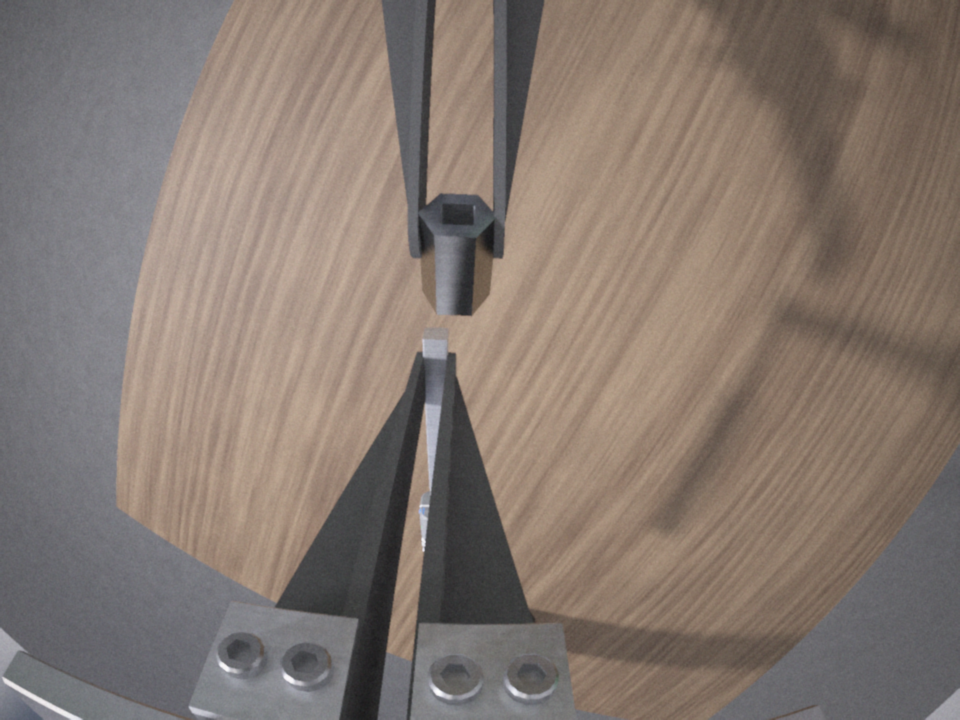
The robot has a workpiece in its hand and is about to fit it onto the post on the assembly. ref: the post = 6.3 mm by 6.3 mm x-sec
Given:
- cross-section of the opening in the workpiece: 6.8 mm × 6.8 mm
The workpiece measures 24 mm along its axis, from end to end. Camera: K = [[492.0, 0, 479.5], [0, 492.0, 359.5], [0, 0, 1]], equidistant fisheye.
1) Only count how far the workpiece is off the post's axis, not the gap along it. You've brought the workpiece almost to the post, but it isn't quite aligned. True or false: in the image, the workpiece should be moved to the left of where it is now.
True
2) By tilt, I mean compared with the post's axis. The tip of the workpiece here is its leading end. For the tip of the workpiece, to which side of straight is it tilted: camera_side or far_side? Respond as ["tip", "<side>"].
["tip", "far_side"]
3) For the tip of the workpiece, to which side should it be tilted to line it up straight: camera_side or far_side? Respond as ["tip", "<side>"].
["tip", "camera_side"]
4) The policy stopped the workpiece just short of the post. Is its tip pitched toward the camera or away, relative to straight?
Its tip is pitched away from the camera.
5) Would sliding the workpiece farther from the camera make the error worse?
No
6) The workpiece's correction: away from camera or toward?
Away from the camera.
